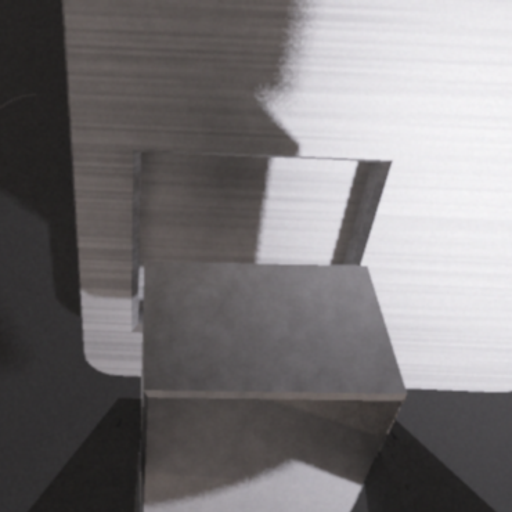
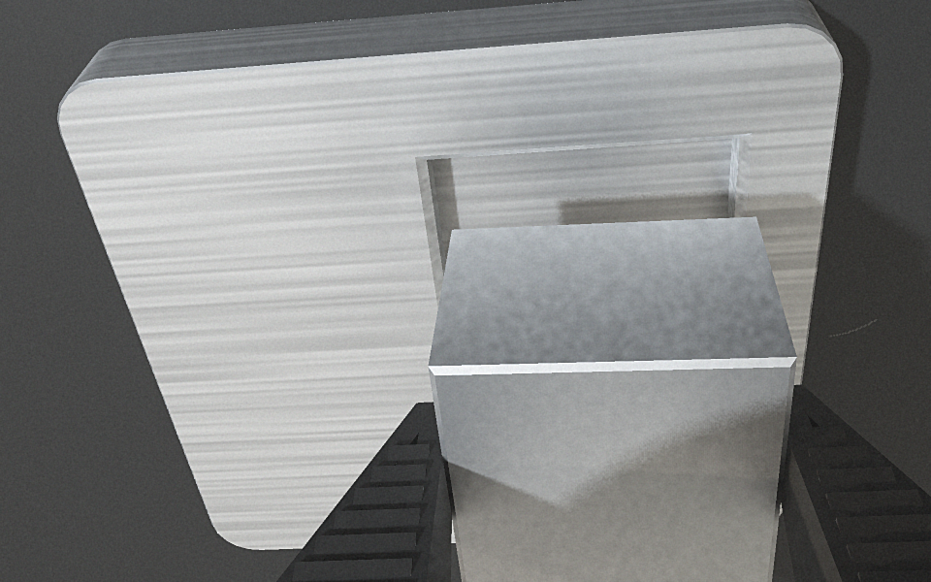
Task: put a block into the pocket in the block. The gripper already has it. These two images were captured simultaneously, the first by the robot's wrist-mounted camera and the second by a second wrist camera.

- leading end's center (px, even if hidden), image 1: (242, 335)
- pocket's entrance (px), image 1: (246, 256)
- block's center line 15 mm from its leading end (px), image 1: (250, 403)
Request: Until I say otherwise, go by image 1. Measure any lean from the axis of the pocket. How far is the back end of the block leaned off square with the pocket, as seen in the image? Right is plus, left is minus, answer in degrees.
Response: 2°
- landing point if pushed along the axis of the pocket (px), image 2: (595, 257)
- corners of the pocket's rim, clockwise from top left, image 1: (140, 156), (383, 166), (332, 336), (137, 328)
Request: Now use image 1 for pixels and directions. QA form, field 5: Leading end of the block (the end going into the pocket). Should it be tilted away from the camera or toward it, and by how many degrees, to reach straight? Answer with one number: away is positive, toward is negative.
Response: 3°
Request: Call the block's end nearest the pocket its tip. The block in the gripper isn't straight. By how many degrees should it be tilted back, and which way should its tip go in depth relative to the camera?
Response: 3°, tip away from the camera
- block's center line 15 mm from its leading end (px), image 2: (608, 418)
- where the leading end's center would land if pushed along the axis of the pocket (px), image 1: (237, 270)
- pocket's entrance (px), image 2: (586, 279)
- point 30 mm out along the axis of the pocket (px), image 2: (599, 427)
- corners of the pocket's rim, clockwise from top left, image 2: (425, 164), (741, 142), (724, 378), (458, 391)
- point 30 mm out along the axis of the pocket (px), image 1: (258, 373)
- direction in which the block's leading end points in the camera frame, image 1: [0.00, -0.74, 0.67]
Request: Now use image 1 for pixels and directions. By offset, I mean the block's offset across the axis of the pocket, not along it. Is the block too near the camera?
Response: No
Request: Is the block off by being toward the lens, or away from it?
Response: Away from the lens, 3.4 mm.
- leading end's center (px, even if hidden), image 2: (604, 338)
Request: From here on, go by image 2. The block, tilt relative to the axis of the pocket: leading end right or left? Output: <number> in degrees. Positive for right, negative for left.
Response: 2
